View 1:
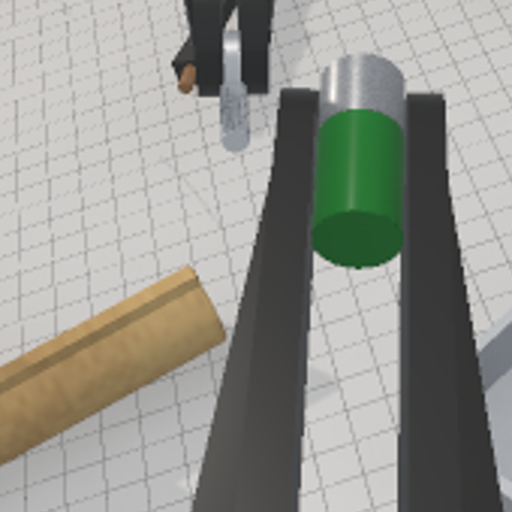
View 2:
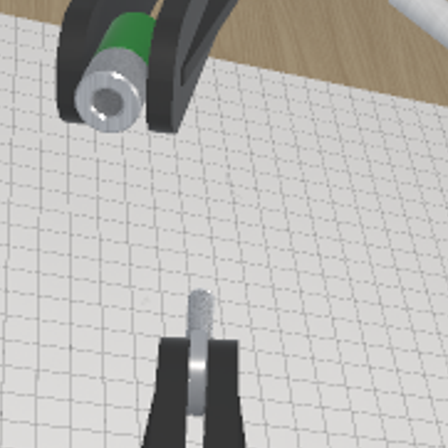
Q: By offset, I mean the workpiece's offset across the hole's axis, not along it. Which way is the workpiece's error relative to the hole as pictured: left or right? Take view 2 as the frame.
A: Right
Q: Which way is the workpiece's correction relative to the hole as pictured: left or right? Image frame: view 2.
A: Left
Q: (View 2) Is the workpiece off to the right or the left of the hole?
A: It's off to the right.
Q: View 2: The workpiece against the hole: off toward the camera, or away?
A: away
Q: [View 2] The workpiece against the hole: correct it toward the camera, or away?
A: toward the camera
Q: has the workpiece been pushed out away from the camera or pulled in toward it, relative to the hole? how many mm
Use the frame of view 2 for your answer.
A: pushed out away from the camera, 19.1 mm
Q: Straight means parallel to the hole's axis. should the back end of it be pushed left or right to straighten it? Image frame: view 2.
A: left
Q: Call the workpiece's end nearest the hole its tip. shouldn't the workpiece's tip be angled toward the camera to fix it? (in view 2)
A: no
